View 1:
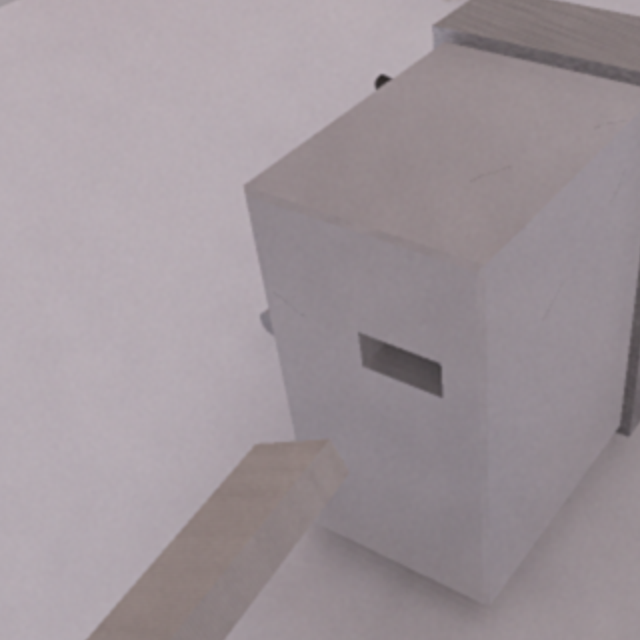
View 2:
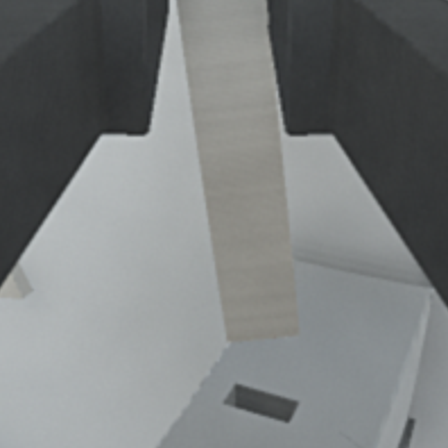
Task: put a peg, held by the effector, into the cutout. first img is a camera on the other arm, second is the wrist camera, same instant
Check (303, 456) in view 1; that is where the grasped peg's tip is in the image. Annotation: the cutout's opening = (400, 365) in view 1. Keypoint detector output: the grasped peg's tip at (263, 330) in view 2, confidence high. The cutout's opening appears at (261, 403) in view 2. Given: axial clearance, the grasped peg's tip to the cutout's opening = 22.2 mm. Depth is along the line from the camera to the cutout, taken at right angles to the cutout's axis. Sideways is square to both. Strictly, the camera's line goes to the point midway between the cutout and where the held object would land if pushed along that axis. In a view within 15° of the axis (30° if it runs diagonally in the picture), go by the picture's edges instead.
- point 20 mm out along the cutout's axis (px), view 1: (314, 451)
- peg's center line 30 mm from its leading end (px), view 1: (161, 632)
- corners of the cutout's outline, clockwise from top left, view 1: (357, 331), (441, 363), (443, 398), (362, 366)
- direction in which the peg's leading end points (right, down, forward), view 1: [0.43, -0.65, 0.63]
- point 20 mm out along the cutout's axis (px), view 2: (264, 335)
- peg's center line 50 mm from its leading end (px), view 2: (233, 92)
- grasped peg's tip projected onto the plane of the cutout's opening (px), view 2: (259, 406)
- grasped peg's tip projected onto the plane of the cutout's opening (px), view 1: (399, 359)
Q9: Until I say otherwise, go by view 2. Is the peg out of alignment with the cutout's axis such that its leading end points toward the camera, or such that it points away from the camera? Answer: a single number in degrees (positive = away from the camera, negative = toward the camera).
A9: -1
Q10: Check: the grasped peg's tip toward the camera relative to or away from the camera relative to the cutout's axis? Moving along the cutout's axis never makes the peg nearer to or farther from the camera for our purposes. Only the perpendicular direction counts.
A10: toward
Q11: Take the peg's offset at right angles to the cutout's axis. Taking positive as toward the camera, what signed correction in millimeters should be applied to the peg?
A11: -1.0 mm
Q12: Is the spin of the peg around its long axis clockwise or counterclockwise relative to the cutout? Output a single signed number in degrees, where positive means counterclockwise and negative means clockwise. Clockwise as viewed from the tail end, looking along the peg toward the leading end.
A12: 25
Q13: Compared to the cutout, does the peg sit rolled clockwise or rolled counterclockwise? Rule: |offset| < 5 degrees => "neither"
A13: counterclockwise
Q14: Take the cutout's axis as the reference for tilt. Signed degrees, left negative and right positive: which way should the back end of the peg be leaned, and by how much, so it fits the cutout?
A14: +7°
